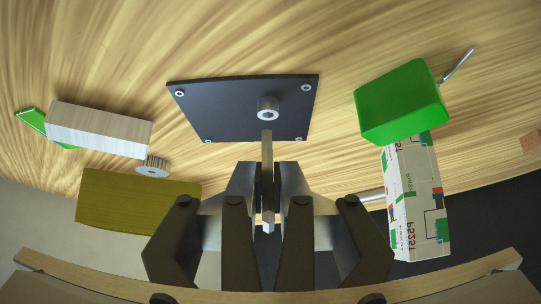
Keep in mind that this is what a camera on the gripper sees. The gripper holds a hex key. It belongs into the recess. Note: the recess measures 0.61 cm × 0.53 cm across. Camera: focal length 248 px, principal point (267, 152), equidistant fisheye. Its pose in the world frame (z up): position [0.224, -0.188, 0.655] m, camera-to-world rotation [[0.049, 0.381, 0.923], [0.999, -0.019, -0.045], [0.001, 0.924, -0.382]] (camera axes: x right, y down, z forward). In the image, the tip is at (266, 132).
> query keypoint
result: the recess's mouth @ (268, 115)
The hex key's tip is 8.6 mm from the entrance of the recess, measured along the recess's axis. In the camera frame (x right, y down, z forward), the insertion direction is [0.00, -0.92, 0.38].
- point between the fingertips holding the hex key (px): (267, 176)
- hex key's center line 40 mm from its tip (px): (268, 213)
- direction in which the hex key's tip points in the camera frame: [-0.02, -0.85, 0.52]
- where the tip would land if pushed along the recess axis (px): (266, 116)
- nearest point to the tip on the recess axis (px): (268, 130)
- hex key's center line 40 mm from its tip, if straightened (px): (266, 217)

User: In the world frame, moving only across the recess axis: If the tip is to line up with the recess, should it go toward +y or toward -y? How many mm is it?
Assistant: +y, 0.7 mm

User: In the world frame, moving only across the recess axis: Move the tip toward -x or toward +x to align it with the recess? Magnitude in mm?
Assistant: -x, 1.2 mm

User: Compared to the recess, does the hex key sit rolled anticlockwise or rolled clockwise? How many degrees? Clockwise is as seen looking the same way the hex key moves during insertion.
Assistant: Can't tell exactly from this view: probably between 14° clockwise and 25° anticlockwise. I'd look again from closer, or from another side.

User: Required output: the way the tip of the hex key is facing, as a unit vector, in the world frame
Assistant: [0.15, -0.03, -0.99]

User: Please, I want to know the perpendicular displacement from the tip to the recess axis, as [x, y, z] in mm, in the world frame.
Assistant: [-1.2, 0.7, 0.0]

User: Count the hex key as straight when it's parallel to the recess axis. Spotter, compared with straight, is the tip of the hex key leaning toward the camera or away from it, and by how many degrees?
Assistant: Away from the camera, 9°

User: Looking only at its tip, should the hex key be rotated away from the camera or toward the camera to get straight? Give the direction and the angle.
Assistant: Toward the camera, 9°
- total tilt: 9°
